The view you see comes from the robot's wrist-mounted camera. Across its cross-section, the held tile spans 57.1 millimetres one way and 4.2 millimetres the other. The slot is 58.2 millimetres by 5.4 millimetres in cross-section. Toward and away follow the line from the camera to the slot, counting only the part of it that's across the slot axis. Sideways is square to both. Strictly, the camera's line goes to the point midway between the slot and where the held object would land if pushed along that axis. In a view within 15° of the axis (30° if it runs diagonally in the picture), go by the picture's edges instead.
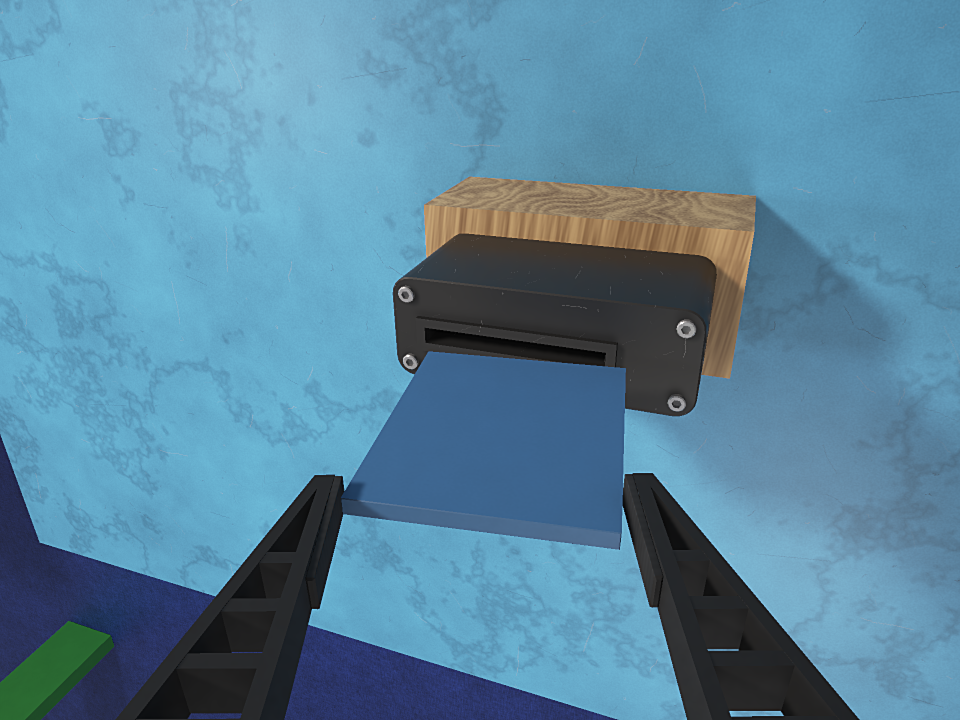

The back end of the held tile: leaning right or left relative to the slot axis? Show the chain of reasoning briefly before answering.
Leading end at (524, 365)
50 mm back along its center line: (494, 463)
If it were straight, that would be at (463, 461)
The difference has a component of 27.1 px right
At about 4.38 px/mm, that's 27.1 / 4.38 = 6.2 mm
Its back end leans asin(6.2 / 50) = 7° that way, so its leading end points left
=> right

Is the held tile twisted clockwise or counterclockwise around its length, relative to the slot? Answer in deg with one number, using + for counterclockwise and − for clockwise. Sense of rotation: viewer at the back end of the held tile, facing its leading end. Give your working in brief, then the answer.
Across its leading end, its midline runs from (428, 357) to (625, 374)
Matched to the slot, that would run from (428, 358) to (625, 373)
So it's rolled about 1° clockwise
=> -1

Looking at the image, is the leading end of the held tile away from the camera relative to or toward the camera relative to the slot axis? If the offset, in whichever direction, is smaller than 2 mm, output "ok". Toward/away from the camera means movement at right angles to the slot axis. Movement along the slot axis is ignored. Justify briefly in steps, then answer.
Leading end at (524, 365), slot at (511, 347)
Gap along the axis ≈ 13.4 mm
Pushed straight in, it lands at (537, 346)
Its miss has a component of 15.2 px toward the camera
Scale that way ≈ 2.82 px/mm
Offset = 15.2 / 2.82 = 5.4 mm
=> toward

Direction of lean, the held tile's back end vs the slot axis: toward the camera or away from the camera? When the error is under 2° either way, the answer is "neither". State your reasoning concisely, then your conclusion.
Leading end at (524, 365)
50 mm back along its center line: (494, 463)
If it were straight, that would be at (463, 461)
The difference has a component of 14.7 px toward the camera
At about 3.38 px/mm, that's 14.7 / 3.38 = 4.3 mm
Its back end leans asin(4.3 / 50) = 5° that way, so its leading end points away from the camera
=> toward

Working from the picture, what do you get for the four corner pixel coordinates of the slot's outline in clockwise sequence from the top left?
(424, 327), (605, 352), (604, 368), (425, 342)

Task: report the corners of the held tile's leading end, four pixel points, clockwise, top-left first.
(428, 351), (625, 367), (624, 381), (429, 363)
